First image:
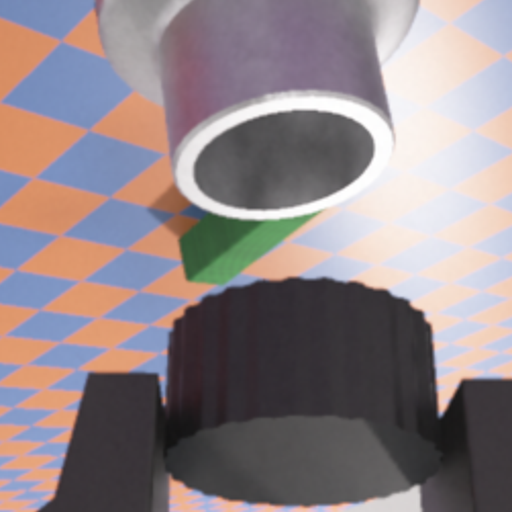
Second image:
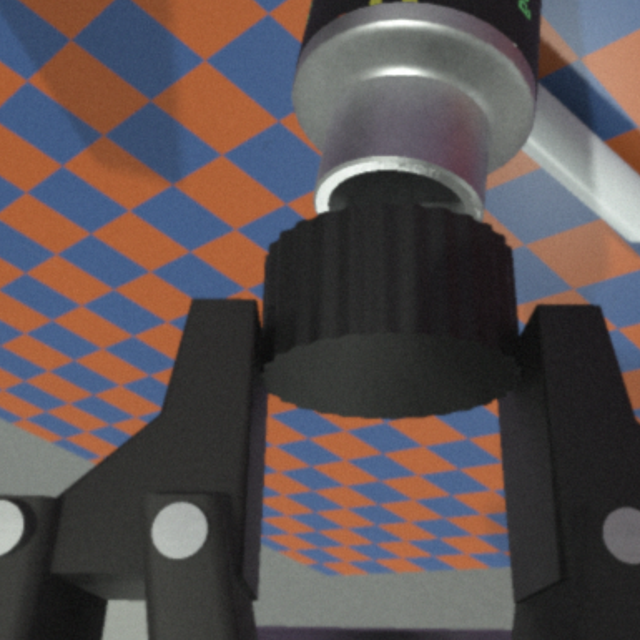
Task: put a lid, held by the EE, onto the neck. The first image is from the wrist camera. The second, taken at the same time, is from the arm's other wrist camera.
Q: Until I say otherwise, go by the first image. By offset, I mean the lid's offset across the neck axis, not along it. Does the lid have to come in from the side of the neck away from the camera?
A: Yes
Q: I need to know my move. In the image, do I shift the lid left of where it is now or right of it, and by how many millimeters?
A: Right of it, 1.4 mm
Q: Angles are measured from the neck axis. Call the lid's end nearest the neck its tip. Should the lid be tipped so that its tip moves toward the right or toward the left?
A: Its tip should move toward the left.
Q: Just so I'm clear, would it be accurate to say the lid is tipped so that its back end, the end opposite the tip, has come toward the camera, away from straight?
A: Yes
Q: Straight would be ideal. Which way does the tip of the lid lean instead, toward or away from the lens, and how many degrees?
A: Away from the lens, 6°
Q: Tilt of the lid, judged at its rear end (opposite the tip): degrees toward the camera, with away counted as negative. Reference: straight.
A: 6°
